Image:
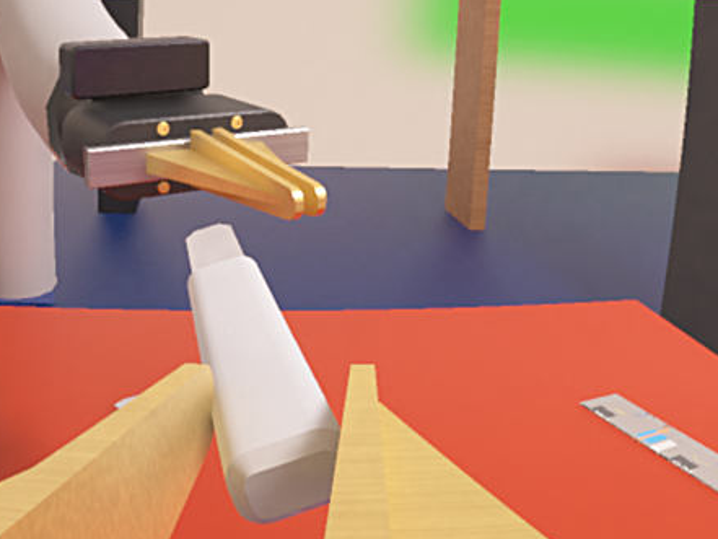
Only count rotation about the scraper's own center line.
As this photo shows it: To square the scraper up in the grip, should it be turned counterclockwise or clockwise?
clockwise

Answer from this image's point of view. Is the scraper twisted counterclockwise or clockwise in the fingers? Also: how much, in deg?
14° counterclockwise

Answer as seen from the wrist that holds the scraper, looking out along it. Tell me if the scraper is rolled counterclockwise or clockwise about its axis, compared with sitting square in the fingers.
counterclockwise
